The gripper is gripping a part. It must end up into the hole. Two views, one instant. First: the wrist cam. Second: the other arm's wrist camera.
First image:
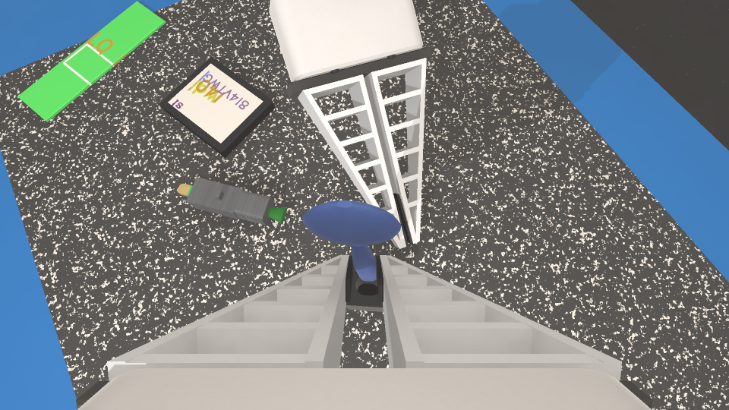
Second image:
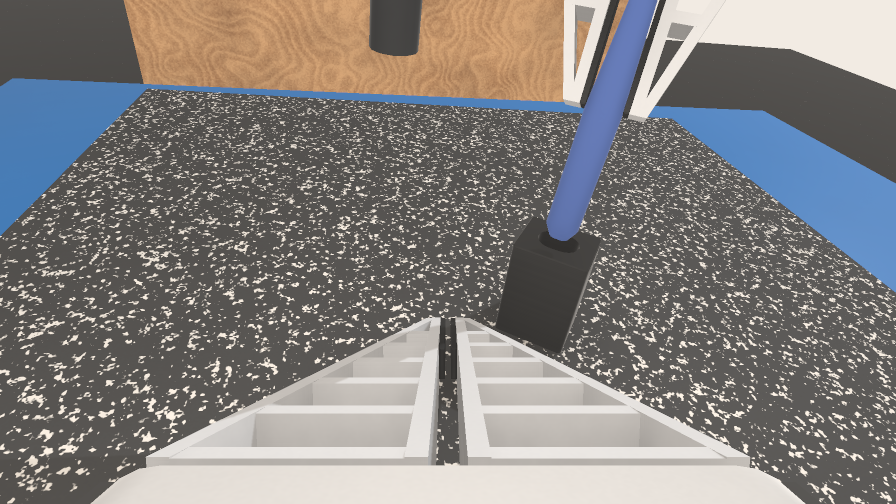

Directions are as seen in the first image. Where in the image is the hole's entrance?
(368, 285)

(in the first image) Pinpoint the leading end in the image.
(369, 275)

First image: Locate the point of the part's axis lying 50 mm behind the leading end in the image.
(363, 259)

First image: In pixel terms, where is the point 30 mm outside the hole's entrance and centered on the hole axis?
(369, 277)

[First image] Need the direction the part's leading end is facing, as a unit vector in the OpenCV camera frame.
[0.06, 0.31, 0.95]

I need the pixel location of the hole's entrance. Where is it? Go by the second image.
(558, 241)

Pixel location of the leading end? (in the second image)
(558, 236)

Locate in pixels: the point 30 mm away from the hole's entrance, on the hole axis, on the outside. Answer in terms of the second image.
(582, 160)

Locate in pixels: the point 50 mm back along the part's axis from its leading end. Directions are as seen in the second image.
(613, 82)

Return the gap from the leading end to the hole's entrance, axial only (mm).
4.9 mm

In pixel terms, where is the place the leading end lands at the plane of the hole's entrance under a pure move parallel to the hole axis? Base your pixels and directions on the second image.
(555, 248)

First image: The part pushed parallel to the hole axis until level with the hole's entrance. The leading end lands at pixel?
(368, 276)

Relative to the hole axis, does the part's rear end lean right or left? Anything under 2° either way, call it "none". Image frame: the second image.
Right

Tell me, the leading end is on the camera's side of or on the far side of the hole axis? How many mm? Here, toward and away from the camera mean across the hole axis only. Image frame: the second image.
Camera's side, 4.8 mm

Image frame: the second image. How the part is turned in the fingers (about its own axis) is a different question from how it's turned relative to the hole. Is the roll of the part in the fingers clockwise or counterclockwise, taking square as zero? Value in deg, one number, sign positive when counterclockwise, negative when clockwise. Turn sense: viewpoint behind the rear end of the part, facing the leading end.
-2

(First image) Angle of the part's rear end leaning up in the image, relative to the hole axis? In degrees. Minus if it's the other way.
-1

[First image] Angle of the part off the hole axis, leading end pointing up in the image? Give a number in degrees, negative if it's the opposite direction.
1
